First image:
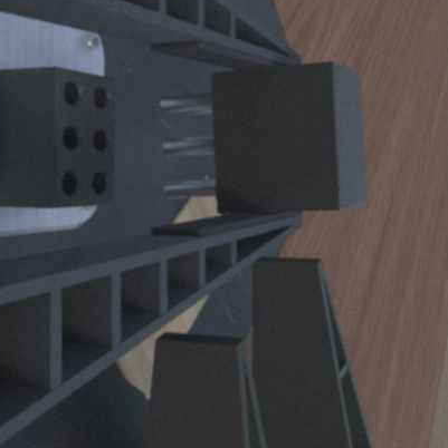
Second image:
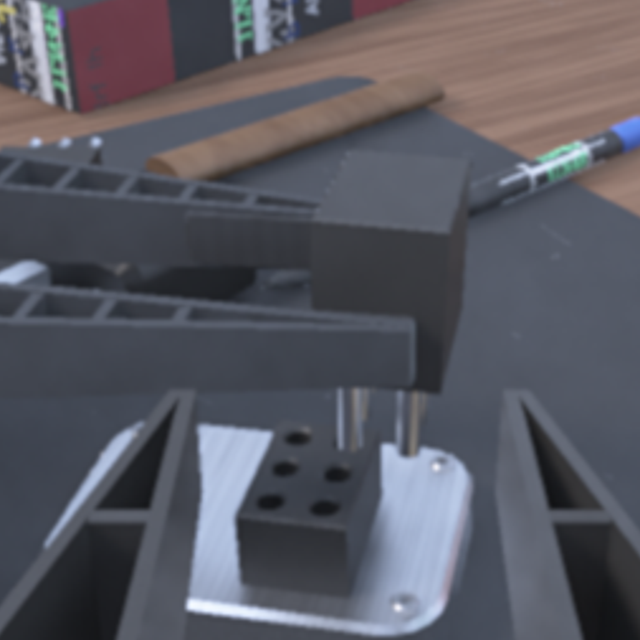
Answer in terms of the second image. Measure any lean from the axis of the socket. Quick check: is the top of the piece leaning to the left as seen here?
No.
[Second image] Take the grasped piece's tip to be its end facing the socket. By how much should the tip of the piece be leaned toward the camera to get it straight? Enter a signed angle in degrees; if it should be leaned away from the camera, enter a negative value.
-2.2°
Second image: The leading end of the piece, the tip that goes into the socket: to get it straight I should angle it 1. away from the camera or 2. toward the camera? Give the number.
1
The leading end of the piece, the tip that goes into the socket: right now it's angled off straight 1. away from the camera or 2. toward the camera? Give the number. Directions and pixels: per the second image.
2
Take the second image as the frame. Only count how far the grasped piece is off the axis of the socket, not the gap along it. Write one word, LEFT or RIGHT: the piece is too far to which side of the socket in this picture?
RIGHT
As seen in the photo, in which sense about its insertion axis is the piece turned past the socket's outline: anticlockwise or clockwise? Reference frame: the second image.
anticlockwise
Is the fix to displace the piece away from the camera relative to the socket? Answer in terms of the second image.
Yes
